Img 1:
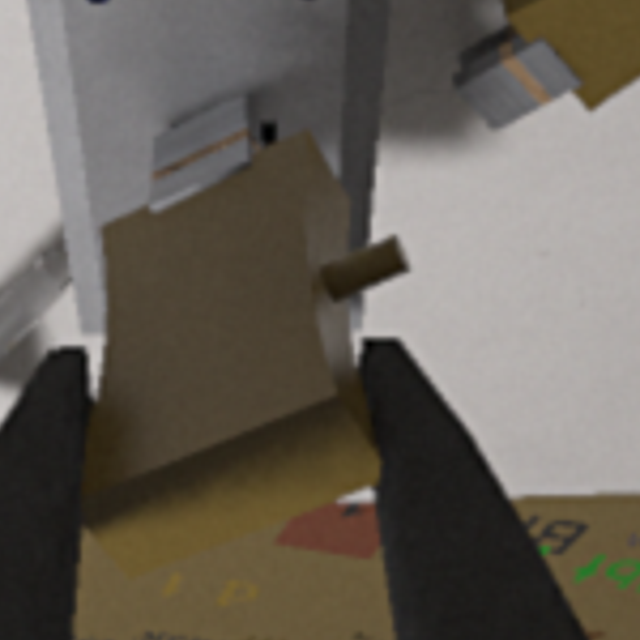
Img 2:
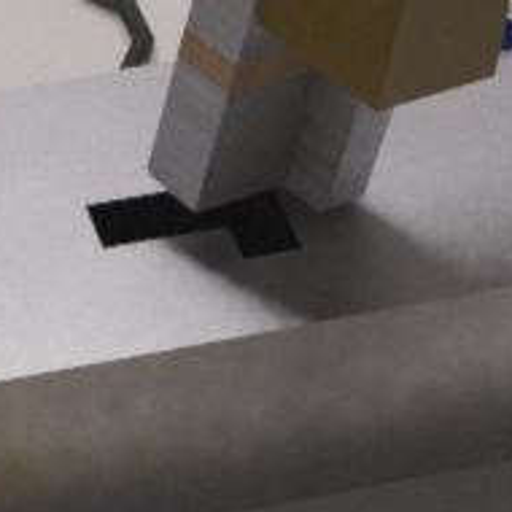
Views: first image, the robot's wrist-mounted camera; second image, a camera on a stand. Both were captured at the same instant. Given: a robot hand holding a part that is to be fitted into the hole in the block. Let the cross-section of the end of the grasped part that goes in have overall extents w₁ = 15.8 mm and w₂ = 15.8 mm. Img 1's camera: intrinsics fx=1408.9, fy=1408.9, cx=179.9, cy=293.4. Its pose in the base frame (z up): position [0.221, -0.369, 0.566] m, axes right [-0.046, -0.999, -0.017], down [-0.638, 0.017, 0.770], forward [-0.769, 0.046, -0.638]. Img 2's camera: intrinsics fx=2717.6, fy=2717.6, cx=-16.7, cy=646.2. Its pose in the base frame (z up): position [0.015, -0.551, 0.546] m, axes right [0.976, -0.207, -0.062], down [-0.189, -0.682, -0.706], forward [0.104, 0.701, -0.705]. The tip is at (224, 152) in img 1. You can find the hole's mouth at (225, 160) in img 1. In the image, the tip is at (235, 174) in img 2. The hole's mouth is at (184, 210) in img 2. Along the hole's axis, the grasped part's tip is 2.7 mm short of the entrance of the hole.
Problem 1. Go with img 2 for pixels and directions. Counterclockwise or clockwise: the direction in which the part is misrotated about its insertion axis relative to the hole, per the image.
counterclockwise
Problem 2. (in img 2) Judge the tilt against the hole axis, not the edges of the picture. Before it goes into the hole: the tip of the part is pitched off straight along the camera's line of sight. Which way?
Toward the lens
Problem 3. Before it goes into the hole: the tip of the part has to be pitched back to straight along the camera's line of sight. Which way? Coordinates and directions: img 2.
Away from the lens
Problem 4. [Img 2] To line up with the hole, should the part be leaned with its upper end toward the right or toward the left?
Its upper end should be leaned toward the left.
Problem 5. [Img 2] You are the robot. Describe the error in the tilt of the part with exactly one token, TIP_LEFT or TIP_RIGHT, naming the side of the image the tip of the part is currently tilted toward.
TIP_LEFT
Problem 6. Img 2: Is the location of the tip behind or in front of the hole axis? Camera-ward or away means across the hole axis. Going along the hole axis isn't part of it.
behind
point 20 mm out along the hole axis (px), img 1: (226, 255)
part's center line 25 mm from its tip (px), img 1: (224, 241)
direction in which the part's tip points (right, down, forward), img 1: [0.02, -0.58, 0.81]
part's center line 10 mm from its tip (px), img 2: (265, 72)
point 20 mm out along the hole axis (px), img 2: (182, 7)
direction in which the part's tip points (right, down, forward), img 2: [-0.19, 0.73, 0.66]
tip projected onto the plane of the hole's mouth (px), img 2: (235, 200)
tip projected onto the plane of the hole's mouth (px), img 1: (224, 139)
